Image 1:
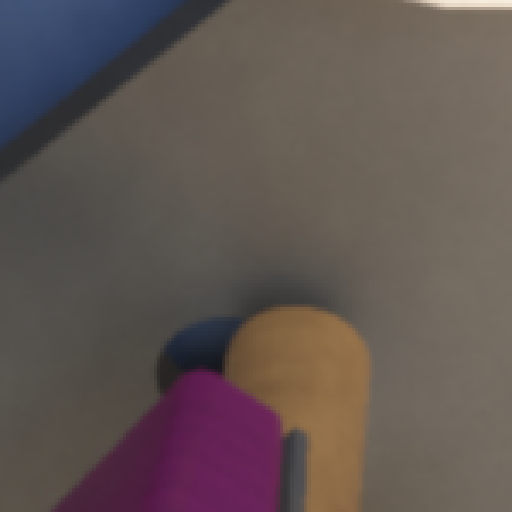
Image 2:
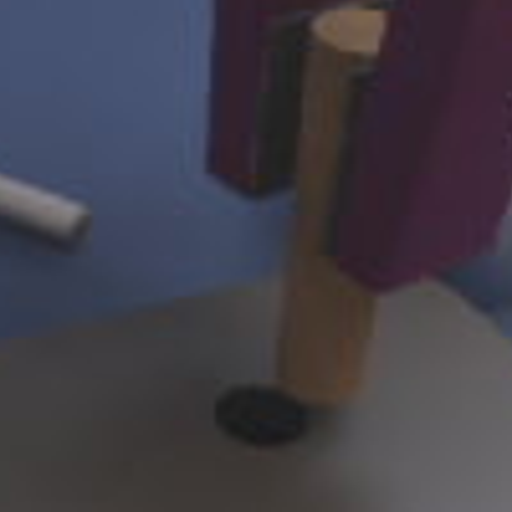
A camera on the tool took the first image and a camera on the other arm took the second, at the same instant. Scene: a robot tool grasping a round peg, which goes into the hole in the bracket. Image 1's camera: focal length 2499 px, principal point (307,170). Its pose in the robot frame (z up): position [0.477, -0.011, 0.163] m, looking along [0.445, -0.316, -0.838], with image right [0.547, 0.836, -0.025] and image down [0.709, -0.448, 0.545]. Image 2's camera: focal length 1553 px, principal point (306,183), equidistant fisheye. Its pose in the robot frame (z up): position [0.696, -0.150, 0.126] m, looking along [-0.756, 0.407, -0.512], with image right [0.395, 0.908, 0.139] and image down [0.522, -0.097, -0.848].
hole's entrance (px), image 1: (228,376)
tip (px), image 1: (298,364)
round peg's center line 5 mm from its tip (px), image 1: (294,406)
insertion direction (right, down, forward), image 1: [0.02, -0.55, 0.84]
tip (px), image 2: (318,376)
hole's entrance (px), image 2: (261,415)
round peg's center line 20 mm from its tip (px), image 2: (337,234)
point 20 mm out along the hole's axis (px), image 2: (283,277)
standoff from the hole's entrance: 4.1 mm
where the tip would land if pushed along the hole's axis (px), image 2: (314,403)
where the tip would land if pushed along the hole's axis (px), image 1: (300,331)

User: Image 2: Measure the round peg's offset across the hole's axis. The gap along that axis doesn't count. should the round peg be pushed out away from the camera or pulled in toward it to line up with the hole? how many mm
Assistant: pulled in toward the camera, 4.0 mm

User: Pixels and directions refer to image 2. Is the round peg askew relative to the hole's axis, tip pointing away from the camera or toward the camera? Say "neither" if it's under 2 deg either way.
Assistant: neither

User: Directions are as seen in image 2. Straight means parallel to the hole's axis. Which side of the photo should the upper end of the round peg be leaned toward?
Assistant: The right.

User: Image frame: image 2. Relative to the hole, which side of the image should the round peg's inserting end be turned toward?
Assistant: Left
